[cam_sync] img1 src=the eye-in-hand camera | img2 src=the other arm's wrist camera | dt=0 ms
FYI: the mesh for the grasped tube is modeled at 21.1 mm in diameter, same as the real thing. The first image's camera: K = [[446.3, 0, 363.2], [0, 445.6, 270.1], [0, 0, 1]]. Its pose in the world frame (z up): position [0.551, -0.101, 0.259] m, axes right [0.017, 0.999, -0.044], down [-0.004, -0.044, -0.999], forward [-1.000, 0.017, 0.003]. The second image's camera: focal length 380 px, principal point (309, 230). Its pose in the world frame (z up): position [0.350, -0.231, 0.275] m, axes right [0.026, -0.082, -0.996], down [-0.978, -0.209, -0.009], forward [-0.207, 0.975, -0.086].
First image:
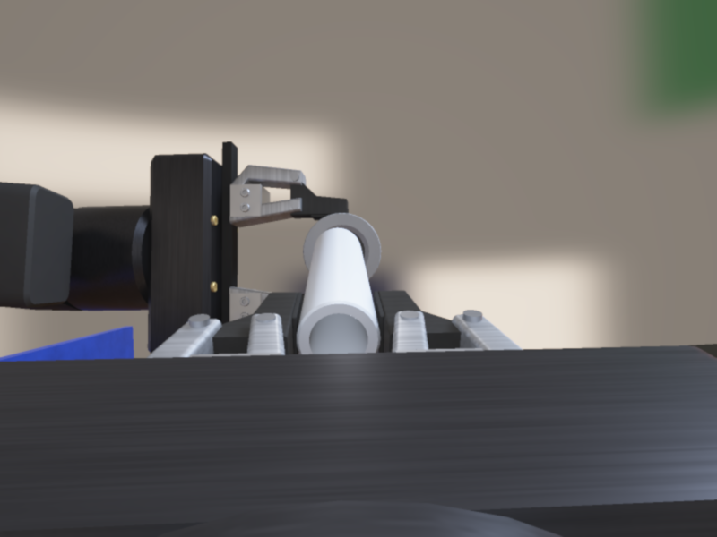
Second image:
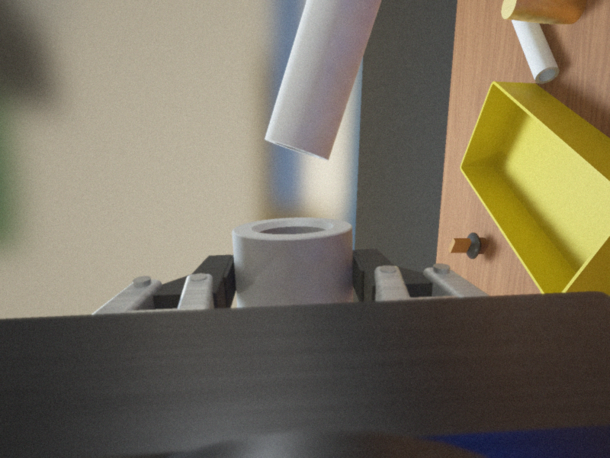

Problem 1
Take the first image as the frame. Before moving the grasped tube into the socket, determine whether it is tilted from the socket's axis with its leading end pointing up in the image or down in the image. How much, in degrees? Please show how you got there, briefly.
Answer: Leading end at (337, 251)
50 mm back along its center line: (338, 286)
If it were straight, that would be at (335, 235)
The difference has a component of 49.9 px down in the image
At about 2.94 px/mm, that's 49.9 / 2.94 = 17.0 mm
Its rear end leans asin(17.0 / 50) = 20° that way, so its leading end points up in the image
Answer: 20° up
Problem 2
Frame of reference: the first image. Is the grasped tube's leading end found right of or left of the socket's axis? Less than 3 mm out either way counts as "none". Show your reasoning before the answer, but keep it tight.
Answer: Leading end at (337, 251), socket at (342, 251)
Gap along the axis ≈ 24.7 mm
Pushed straight in, it lands at (338, 256)
Its miss has a component of 3.9 px left
Scale that way ≈ 1.99 px/mm
Offset = 3.9 / 1.99 = 2.0 mm
Answer: none
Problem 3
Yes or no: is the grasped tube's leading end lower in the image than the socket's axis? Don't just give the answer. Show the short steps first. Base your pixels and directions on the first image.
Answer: Leading end at (337, 251), socket at (342, 251)
Gap along the axis ≈ 24.7 mm
Pushed straight in, it lands at (338, 256)
Its miss has a component of 4.6 px down in the image
Scale that way ≈ 1.97 px/mm
Offset = 4.6 / 1.97 = 2.3 mm
Answer: Yes
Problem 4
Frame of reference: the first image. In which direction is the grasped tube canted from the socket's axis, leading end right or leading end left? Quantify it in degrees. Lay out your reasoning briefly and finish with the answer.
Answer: Leading end at (337, 251)
50 mm back along its center line: (338, 286)
If it were straight, that would be at (335, 235)
The difference has a component of 2.8 px right
At about 2.95 px/mm, that's 2.8 / 2.95 = 0.9 mm
Its rear end leans asin(0.9 / 50) = 1° that way, so its leading end points left
Answer: 1° left
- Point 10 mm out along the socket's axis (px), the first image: (342, 249)
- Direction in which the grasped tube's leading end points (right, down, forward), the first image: [-0.06, -0.28, 0.96]
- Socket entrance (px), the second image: (292, 226)
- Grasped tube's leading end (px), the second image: (296, 150)
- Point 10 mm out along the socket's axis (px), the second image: (291, 196)
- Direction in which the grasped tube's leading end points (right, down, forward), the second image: [-0.31, 0.94, 0.14]
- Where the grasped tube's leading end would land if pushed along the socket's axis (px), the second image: (299, 227)
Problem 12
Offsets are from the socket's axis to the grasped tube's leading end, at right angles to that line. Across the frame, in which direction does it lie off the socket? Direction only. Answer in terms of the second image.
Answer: right
